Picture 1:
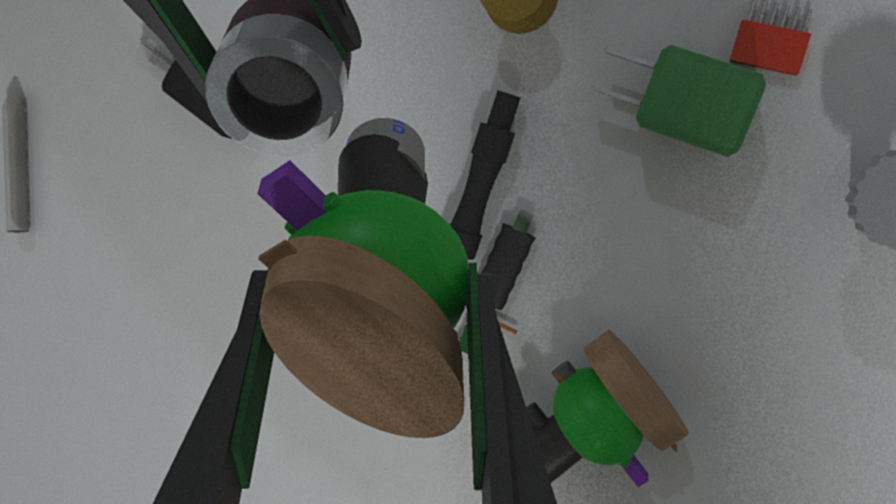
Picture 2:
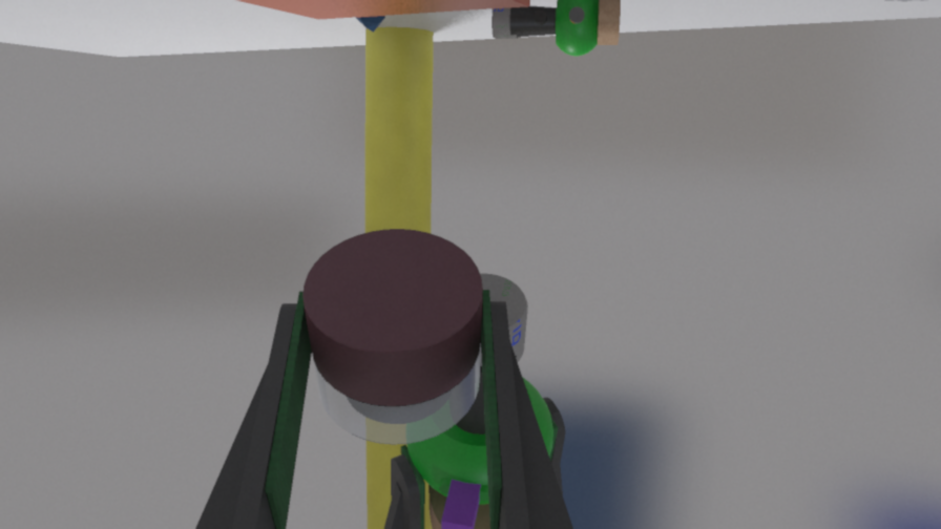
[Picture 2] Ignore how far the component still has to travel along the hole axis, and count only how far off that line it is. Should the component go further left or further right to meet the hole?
left

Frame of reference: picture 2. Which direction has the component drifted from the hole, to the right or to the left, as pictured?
It has drifted to the right.

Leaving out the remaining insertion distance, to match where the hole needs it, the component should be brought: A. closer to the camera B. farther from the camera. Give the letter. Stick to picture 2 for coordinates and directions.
A

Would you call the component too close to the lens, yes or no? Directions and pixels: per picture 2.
No

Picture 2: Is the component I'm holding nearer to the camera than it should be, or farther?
It's farther than it should be.
